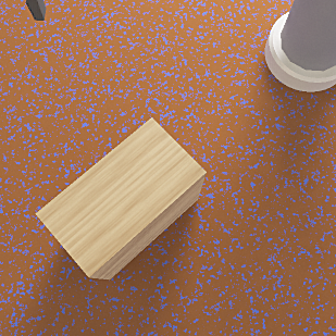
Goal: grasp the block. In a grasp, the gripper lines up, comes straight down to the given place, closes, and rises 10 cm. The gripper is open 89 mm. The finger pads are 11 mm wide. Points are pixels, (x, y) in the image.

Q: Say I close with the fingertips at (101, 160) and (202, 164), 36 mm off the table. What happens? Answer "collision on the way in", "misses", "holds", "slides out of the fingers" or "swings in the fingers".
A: slides out of the fingers
